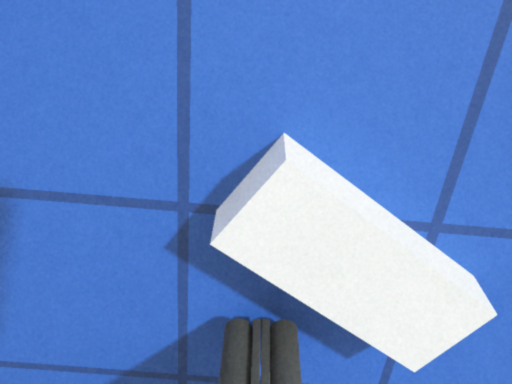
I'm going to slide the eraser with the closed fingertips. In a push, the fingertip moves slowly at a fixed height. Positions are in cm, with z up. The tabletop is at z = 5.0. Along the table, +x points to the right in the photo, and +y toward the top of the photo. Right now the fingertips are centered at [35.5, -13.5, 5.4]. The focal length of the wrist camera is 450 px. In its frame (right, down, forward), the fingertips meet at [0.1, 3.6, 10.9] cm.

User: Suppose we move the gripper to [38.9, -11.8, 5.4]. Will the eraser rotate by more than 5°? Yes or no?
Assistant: Yes

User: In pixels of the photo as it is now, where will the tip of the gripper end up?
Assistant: [415, 291]

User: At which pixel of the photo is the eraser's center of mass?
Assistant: [354, 261]

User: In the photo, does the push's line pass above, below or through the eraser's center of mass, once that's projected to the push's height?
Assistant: Below it

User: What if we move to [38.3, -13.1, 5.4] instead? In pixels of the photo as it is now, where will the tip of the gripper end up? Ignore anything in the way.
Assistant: [380, 331]
